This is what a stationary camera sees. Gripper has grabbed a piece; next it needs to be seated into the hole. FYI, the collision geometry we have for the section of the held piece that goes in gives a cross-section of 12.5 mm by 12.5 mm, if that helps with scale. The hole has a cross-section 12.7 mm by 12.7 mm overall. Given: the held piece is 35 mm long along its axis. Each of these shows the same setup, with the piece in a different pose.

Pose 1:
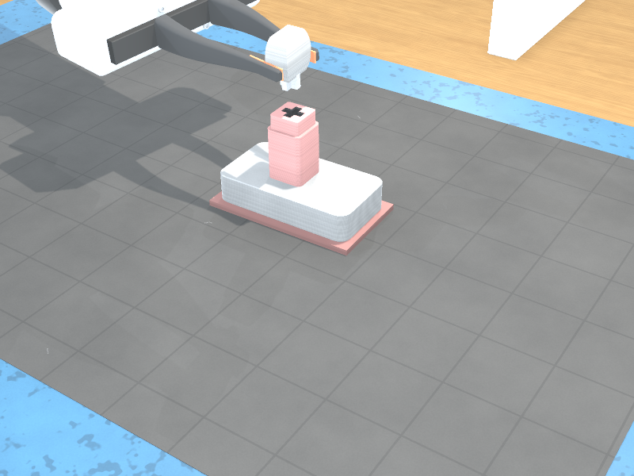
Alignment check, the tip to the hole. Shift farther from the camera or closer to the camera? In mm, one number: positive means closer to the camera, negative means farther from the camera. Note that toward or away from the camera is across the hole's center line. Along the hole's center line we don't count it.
5

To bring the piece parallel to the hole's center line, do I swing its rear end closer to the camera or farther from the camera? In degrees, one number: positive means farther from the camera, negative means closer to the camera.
3.3

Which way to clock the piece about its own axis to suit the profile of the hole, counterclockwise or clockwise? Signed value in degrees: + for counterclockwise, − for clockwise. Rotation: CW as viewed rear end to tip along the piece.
0.9

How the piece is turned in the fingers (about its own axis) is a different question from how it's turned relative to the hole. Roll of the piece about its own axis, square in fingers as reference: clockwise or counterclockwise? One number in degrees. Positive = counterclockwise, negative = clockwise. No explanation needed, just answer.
10.3

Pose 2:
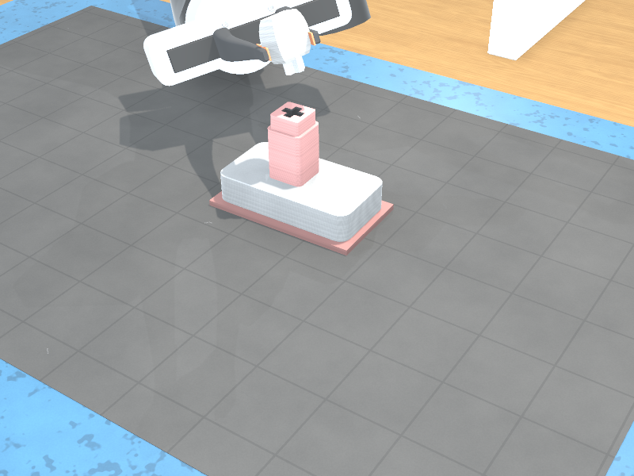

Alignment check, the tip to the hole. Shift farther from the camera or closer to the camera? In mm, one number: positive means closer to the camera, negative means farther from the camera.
3

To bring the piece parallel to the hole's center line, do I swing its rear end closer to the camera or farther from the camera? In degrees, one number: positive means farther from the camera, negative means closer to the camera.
-13.9

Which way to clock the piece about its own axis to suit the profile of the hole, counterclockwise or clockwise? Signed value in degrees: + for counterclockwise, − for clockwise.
14.6

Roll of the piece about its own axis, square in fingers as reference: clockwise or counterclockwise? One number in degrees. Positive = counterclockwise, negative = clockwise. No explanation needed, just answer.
24.6

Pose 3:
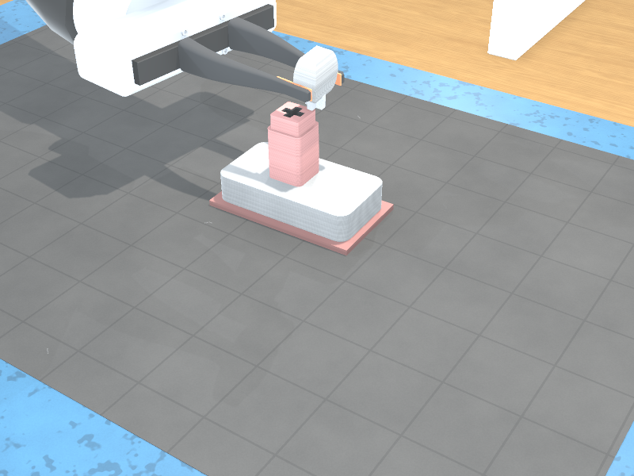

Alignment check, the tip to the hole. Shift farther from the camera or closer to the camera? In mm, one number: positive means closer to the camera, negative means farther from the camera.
4

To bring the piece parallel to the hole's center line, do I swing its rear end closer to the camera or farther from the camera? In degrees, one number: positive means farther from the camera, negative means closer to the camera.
5.2

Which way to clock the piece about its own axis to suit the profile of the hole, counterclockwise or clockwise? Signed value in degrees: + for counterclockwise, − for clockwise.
0.1

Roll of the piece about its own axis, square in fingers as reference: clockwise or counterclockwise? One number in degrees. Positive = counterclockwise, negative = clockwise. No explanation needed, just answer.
8.6

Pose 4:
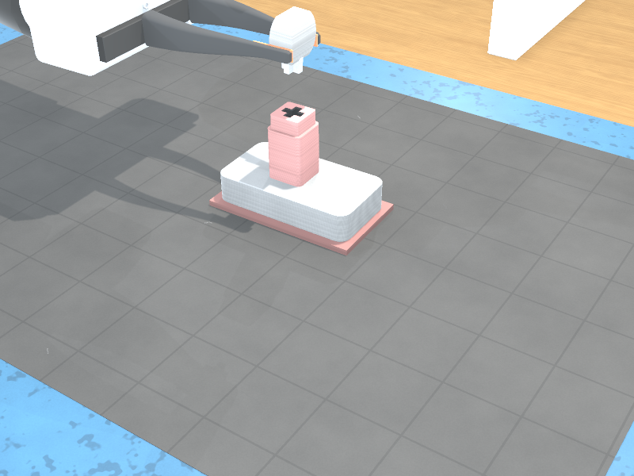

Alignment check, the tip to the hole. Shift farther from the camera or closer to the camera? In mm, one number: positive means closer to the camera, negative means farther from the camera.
0

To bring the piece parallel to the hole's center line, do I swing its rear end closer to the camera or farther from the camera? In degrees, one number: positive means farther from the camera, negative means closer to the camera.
1.7

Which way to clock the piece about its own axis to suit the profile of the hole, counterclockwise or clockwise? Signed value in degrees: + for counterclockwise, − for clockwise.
0.4

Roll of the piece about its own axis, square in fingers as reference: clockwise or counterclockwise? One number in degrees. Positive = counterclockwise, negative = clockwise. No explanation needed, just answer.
0.0
